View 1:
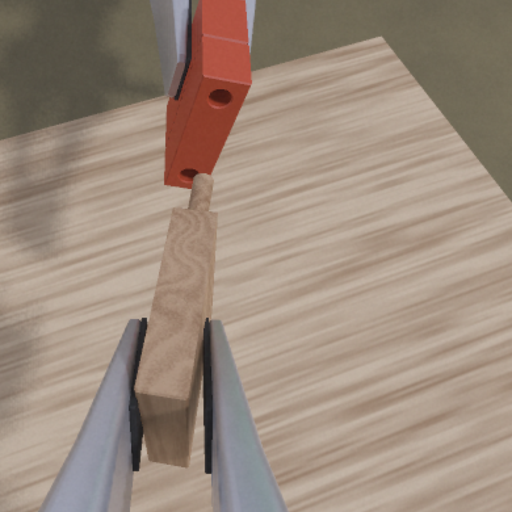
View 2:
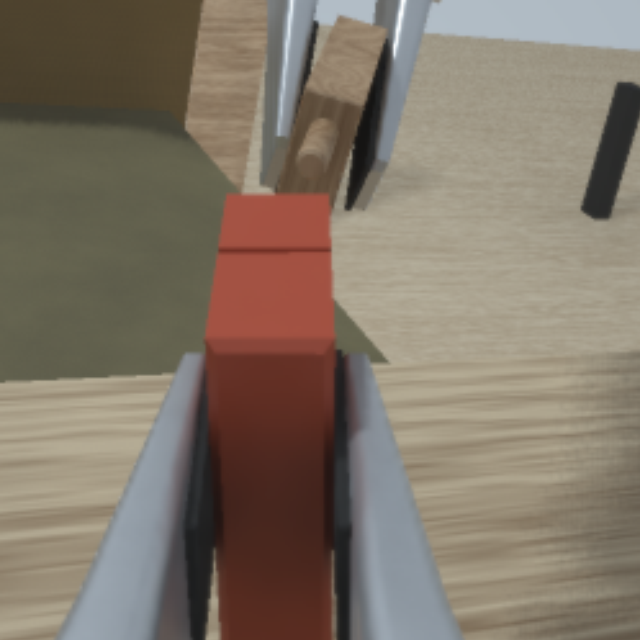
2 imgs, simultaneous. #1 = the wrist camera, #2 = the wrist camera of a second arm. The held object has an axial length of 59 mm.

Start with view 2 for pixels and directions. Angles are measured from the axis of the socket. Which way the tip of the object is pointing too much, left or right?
It points too much to the left.
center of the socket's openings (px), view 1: (203, 140)
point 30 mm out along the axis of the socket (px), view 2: (284, 244)
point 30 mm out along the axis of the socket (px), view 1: (204, 224)
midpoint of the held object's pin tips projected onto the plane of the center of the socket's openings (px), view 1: (202, 142)
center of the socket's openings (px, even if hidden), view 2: (280, 343)

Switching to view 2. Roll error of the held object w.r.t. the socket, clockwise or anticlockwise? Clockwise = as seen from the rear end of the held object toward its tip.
anticlockwise

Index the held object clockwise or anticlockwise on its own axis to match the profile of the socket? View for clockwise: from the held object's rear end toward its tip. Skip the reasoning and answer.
clockwise
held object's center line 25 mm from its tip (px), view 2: (308, 191)
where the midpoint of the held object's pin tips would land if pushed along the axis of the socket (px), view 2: (281, 348)
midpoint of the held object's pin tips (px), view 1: (202, 219)

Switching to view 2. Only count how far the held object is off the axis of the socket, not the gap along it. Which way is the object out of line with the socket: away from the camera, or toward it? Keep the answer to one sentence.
It is out of line away from the camera.
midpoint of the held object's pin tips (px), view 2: (285, 254)
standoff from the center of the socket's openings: 27.9 mm
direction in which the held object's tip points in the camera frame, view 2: [-0.19, 0.44, -0.88]
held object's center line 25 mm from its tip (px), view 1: (188, 300)

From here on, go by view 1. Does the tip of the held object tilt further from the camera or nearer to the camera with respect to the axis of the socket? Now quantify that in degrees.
2.2° further

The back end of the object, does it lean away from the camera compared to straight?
No
